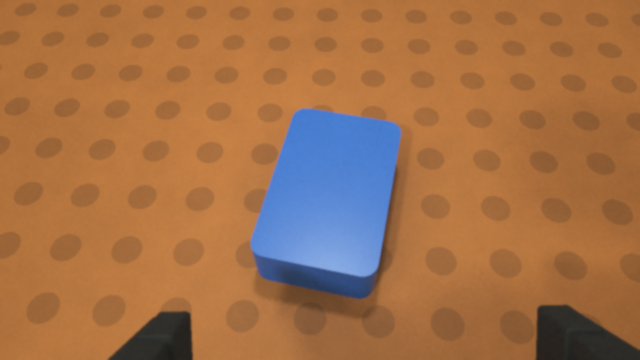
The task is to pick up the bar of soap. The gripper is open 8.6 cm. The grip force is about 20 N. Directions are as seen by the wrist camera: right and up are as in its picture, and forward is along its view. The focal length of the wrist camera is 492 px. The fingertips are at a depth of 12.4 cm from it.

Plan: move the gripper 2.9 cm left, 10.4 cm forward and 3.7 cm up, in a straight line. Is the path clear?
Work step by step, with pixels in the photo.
Path of the gripper's tip: [364, 345] to [281, 190]
Height above the table: 7.1 cm to 0.6 cm
After 9.5 cm, a finger hits the bar of soap at [391, 183].
Answer: No
